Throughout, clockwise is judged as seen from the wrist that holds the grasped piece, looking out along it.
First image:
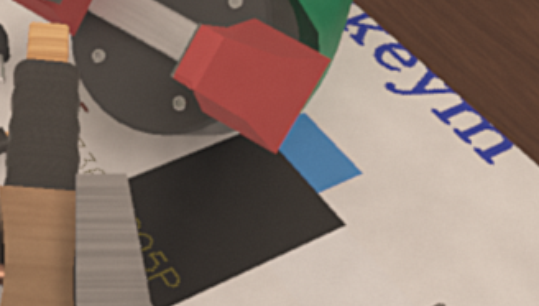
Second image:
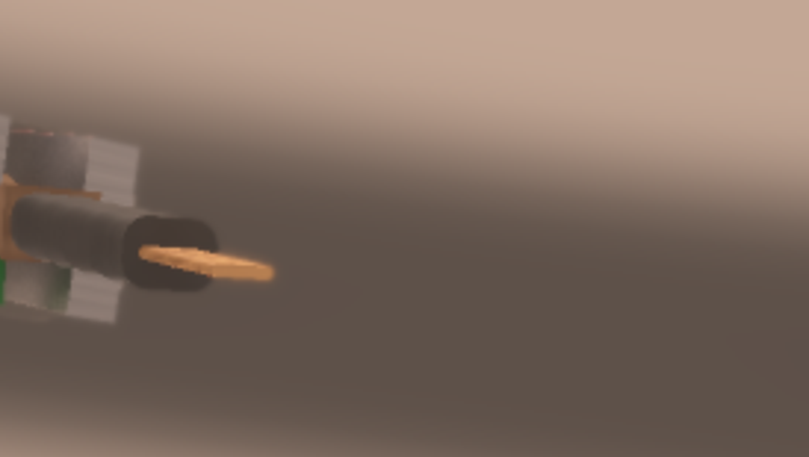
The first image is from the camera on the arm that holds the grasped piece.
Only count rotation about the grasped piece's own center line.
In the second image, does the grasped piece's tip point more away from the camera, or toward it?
toward

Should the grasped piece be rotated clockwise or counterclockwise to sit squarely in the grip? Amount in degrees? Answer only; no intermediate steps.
counterclockwise, 6.3°
